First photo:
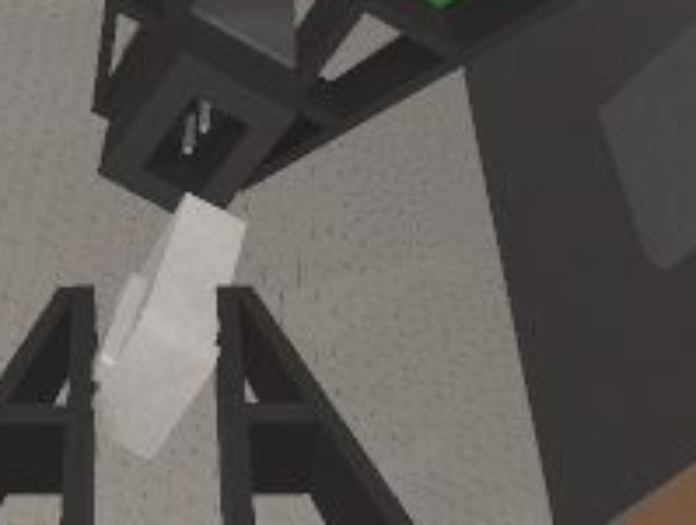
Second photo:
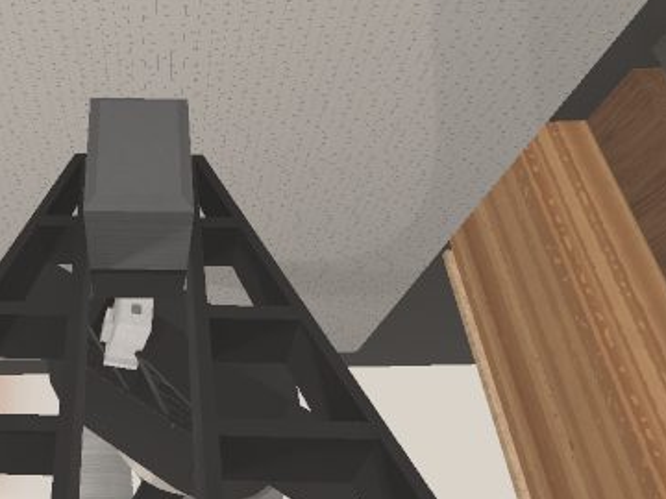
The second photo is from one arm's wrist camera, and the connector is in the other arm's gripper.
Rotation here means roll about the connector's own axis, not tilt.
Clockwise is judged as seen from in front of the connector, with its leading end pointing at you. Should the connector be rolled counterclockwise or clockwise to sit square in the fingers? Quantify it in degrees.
clockwise, 26°

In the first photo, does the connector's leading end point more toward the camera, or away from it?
away

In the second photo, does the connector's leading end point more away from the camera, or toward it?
toward
